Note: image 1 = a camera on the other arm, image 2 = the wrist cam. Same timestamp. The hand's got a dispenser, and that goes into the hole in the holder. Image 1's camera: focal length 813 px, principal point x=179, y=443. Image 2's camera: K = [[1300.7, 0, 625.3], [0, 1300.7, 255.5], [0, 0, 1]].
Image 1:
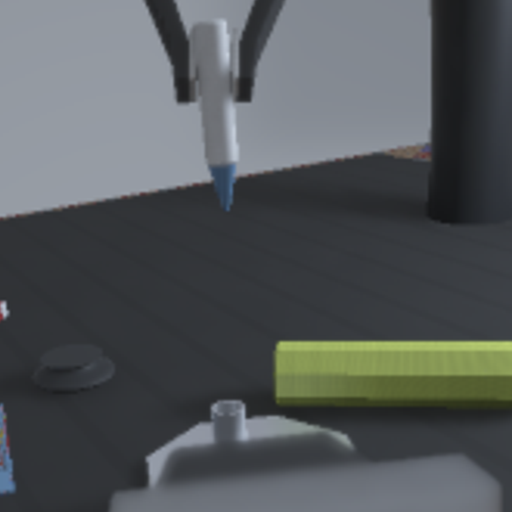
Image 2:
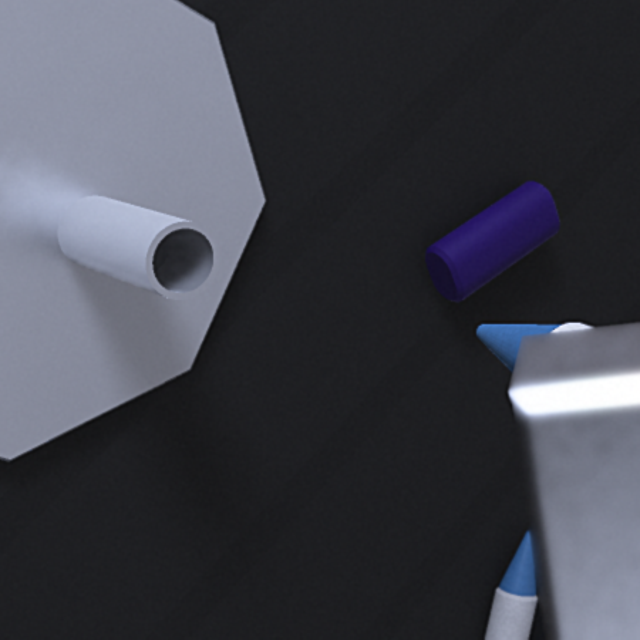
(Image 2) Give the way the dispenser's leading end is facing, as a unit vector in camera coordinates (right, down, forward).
[-0.68, -0.22, 0.70]
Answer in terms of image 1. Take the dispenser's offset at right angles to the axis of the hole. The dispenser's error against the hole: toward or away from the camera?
Toward
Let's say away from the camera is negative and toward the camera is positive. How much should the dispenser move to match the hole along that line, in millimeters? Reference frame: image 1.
-0.8 mm
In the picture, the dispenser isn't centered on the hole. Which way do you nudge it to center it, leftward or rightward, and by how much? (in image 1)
Leftward, 3.4 mm
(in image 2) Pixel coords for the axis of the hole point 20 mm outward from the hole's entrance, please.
x=243, y=280
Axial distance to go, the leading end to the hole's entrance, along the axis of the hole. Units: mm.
81.0 mm
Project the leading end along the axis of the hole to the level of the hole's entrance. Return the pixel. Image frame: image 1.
x=236, y=407
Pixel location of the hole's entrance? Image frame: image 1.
x=227, y=407
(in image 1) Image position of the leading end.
x=226, y=210
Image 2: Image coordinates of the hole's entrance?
x=183, y=260
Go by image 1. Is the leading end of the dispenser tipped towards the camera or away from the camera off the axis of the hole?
Towards
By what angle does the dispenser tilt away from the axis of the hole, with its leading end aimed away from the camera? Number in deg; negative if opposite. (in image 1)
-3
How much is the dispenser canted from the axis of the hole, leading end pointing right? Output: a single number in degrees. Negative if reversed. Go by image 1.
+3
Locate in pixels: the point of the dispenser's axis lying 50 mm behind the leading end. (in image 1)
x=212, y=62
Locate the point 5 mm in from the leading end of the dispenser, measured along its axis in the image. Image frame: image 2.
x=505, y=341
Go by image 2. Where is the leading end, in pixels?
x=482, y=331
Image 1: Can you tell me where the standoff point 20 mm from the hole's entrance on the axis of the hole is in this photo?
x=225, y=363
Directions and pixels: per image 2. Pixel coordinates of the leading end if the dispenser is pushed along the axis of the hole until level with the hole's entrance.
x=184, y=241
